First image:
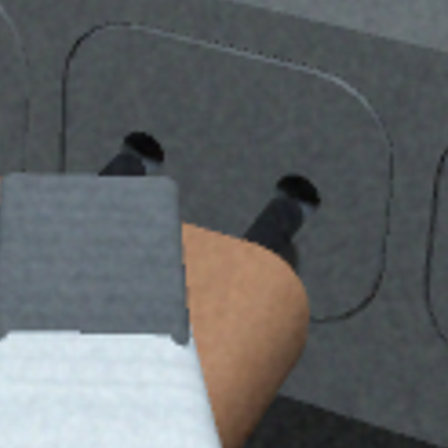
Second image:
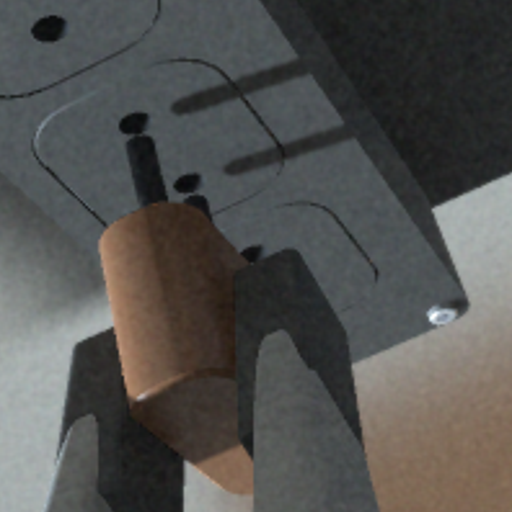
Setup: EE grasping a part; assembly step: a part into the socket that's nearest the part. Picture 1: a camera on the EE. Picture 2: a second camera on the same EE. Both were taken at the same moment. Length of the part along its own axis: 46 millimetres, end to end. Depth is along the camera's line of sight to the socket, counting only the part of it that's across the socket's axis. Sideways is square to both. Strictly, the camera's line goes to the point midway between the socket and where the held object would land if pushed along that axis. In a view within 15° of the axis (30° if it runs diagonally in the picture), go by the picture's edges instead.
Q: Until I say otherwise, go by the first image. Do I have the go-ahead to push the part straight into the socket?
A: Yes. It's lined up and straight, so guide it straight in.
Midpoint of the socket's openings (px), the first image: [218, 173]
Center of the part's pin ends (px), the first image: [207, 189]
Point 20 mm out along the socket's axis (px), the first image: [144, 260]
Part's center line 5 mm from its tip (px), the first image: [189, 210]
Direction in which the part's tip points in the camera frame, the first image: [0.45, -0.32, 0.84]
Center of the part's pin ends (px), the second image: [167, 172]
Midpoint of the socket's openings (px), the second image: [163, 154]
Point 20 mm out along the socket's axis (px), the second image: [189, 259]
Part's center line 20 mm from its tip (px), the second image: [193, 279]
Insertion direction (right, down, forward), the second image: [-0.21, -0.70, 0.69]
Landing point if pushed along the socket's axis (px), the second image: [162, 153]
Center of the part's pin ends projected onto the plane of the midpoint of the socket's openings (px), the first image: [220, 174]
